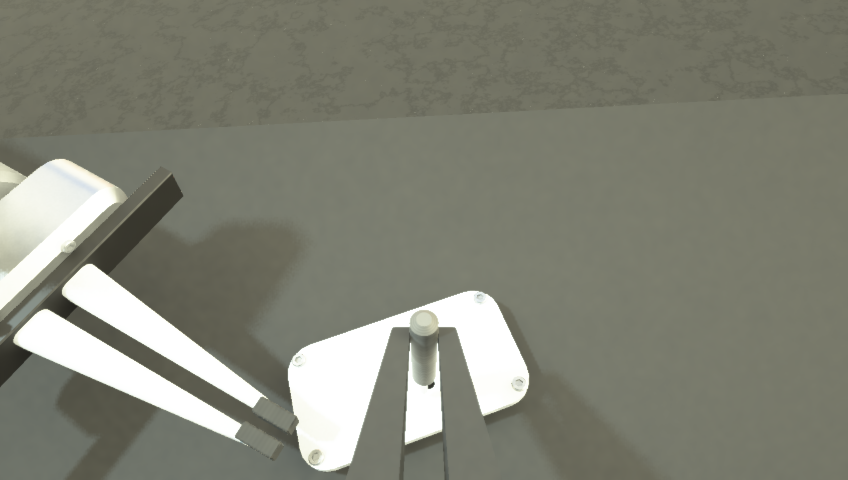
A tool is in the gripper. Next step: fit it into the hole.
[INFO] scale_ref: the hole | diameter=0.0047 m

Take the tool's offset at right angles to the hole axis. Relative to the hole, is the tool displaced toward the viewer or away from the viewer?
Toward the viewer
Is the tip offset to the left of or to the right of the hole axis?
left
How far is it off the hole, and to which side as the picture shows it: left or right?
2.9 mm to the left
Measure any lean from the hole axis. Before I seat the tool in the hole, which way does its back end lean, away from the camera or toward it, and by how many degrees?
Toward the camera, by 2 degrees.
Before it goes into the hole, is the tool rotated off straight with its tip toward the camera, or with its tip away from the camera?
It's rotated with its tip away from the camera.
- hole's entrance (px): (428, 383)
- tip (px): (424, 393)
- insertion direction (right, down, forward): [0.11, 0.58, 0.80]
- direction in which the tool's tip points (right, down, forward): [0.00, 0.59, 0.81]
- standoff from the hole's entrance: 3.2 mm
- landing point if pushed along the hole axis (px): (424, 396)
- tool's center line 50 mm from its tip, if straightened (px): (404, 335)
